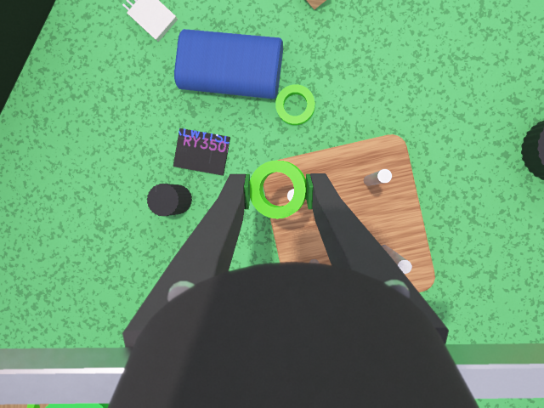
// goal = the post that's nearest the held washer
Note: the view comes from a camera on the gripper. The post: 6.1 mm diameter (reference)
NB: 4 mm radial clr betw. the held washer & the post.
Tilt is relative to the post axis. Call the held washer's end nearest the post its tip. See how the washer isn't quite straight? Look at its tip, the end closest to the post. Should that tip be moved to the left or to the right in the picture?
Left

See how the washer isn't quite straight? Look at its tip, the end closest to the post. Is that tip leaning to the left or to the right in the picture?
Right

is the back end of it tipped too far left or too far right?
left

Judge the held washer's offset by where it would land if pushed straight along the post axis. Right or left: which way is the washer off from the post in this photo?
It's off to the left.

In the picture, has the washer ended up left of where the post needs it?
Yes

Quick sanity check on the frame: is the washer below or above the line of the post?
Above

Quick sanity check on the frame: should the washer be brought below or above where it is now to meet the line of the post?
Below
